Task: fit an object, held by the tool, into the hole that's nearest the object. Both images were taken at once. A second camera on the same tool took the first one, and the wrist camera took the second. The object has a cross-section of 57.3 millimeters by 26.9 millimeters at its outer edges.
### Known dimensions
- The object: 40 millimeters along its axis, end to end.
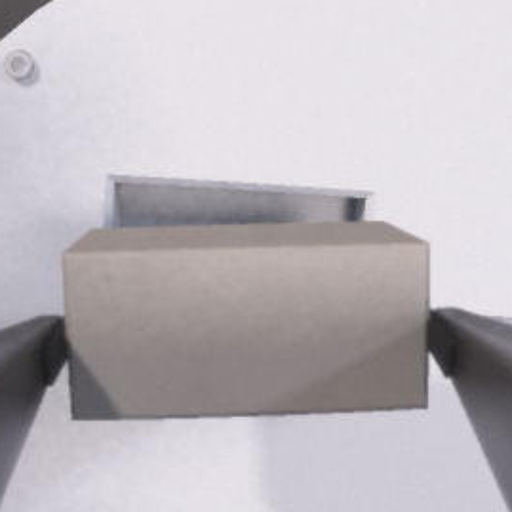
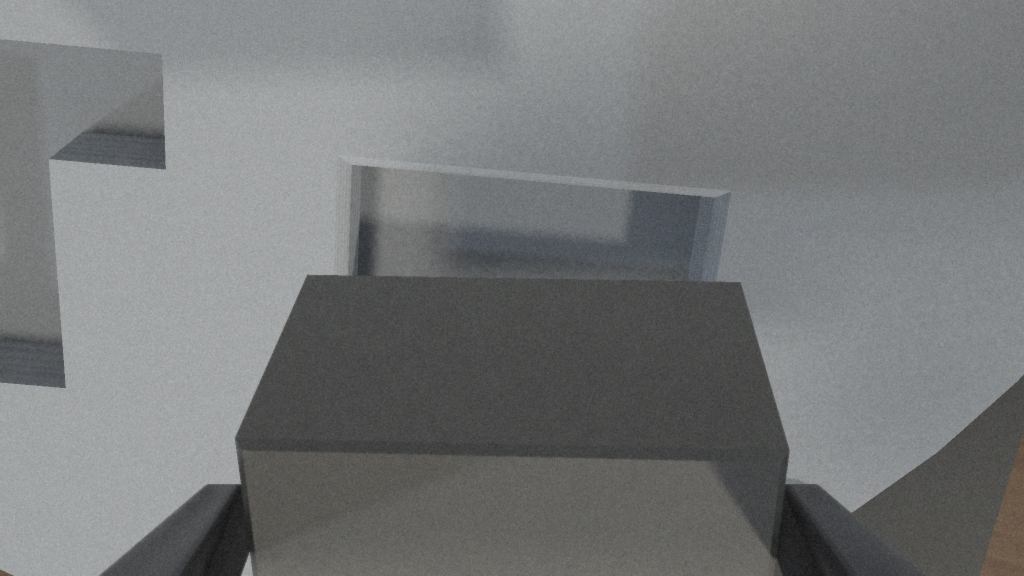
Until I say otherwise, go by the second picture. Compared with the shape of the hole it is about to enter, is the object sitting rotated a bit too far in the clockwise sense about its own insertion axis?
No
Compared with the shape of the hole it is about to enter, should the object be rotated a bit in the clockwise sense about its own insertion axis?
Yes
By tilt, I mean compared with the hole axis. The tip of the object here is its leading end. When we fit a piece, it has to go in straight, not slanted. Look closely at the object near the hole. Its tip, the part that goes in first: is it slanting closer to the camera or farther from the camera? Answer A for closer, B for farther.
A
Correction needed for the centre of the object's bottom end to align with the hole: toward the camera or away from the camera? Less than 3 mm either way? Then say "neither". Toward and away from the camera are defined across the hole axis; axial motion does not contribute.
neither
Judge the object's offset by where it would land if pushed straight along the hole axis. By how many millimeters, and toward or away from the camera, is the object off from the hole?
1 mm toward the camera.
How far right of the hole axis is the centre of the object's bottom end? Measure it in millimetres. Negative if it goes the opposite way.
0
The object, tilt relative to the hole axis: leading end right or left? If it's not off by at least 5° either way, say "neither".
neither
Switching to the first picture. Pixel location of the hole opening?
(236, 252)
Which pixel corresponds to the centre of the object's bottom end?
(239, 291)
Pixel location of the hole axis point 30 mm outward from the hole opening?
(238, 278)
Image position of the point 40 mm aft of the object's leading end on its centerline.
(249, 335)
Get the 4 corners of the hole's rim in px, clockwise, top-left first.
(113, 183), (367, 199), (356, 319), (108, 304)
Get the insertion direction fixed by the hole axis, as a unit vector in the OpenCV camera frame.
[0.00, -0.21, 0.98]
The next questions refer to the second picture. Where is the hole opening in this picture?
(525, 268)
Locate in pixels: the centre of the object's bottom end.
(522, 362)
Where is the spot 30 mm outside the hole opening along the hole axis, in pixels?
(524, 349)
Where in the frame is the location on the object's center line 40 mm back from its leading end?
(509, 552)
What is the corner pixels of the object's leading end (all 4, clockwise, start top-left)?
(315, 277), (732, 284), (717, 442), (329, 433)
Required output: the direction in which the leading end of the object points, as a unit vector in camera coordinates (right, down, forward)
[0.04, -0.45, 0.89]
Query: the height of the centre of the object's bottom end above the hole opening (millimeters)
36 mm
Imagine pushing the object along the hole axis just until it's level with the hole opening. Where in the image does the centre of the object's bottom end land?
(524, 261)
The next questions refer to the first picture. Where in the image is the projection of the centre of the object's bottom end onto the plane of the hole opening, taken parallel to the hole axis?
(237, 257)
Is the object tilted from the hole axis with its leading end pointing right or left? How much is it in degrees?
Left, 1°
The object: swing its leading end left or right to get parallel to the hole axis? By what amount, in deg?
Right, 1°
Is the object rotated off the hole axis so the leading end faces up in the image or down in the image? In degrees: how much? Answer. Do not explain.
Down, 3°
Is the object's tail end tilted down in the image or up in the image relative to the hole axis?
Up
